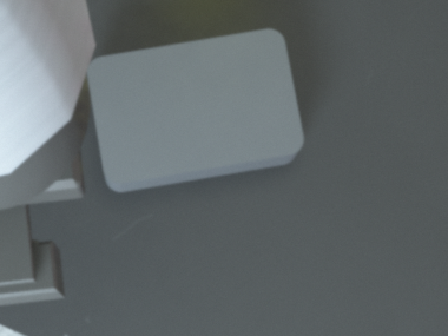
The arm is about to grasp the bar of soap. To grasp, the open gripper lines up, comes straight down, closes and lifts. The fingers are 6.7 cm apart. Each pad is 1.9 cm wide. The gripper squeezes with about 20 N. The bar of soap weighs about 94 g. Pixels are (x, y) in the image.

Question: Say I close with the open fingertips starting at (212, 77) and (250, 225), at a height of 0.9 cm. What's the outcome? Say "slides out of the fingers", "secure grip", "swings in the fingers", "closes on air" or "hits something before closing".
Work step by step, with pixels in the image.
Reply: Way in: a finger hits the bar of soap at (229, 62).
Answer: hits something before closing
